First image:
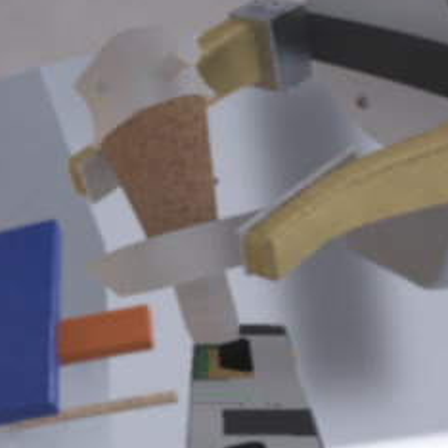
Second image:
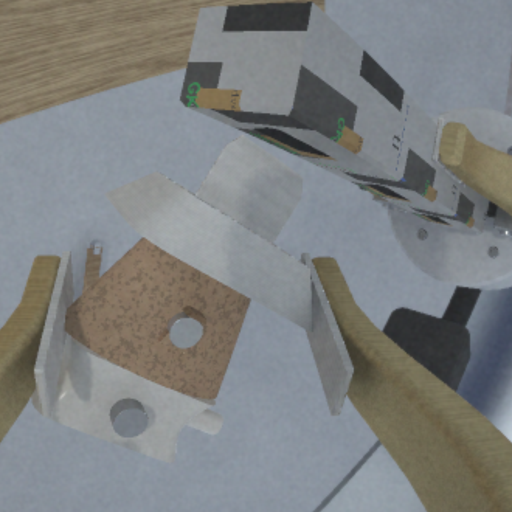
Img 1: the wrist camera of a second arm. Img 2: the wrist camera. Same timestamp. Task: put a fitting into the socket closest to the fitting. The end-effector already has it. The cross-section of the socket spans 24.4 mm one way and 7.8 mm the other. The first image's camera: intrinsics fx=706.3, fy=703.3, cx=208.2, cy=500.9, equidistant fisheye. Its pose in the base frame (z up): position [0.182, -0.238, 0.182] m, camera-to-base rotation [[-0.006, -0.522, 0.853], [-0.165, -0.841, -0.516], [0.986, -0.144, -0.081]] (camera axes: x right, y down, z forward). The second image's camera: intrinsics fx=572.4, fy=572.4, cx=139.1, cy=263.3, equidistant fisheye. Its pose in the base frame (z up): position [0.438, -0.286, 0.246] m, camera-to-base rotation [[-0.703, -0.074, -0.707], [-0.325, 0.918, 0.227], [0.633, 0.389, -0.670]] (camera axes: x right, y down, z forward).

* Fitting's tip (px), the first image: (213,341)
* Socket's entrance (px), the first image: (235,353)
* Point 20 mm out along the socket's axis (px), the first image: (236,270)
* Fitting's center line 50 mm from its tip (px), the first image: (153,135)
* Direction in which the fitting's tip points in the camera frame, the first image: [0.27, 0.90, 0.34]
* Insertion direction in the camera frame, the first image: [0.00, 0.85, 0.52]
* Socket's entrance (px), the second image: (291,142)
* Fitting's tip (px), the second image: (270,155)
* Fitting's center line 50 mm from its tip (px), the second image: (147,349)
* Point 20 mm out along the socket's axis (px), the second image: (270,236)
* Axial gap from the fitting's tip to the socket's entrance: 3.3 mm
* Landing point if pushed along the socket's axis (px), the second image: (273,140)
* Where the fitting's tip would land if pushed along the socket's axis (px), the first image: (213,354)
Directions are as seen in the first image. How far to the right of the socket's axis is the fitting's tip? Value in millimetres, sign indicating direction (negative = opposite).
-5.0
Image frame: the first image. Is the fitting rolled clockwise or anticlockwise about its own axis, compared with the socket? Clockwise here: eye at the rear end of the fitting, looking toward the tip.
Anticlockwise
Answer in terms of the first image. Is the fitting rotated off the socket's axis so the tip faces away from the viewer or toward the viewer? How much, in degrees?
Toward, 10.5 degrees
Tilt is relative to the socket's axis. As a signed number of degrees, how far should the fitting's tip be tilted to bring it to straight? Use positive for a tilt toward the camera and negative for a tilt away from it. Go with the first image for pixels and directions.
-10.5°
